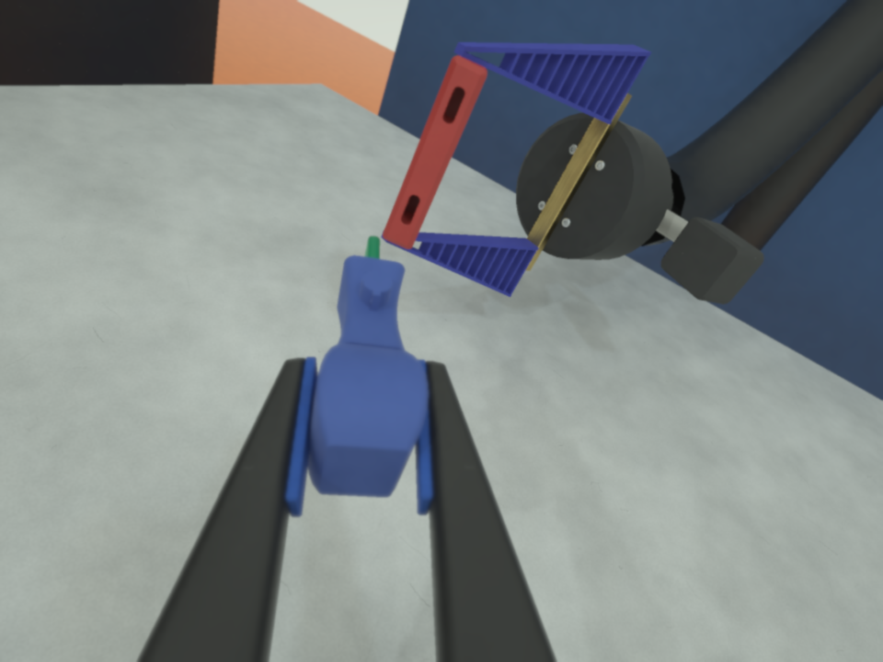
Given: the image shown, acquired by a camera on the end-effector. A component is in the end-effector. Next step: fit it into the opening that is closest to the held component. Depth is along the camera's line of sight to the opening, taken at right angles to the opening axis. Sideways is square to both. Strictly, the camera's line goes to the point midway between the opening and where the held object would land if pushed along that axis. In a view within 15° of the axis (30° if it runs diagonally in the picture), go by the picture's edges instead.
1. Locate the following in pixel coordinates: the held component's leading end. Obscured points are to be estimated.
[371, 251]
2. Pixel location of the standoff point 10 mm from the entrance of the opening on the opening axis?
[406, 217]
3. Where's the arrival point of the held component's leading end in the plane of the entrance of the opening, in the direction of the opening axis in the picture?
[401, 198]
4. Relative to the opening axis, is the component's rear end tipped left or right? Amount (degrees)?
16° right
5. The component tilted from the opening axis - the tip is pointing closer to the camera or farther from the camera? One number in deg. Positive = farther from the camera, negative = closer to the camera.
-13
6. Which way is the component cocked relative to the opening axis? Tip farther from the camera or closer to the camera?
closer
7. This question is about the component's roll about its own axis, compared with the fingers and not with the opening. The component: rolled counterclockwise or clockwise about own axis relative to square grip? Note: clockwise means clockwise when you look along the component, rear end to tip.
clockwise
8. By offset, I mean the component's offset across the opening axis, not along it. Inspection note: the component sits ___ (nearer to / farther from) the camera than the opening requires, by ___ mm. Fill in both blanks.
Nearer to, 2 mm
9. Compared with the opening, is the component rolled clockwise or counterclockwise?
counterclockwise
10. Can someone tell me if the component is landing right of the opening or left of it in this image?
It's landing left of it.
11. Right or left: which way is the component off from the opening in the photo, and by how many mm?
Left, 5 mm
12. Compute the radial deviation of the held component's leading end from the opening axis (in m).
0.006
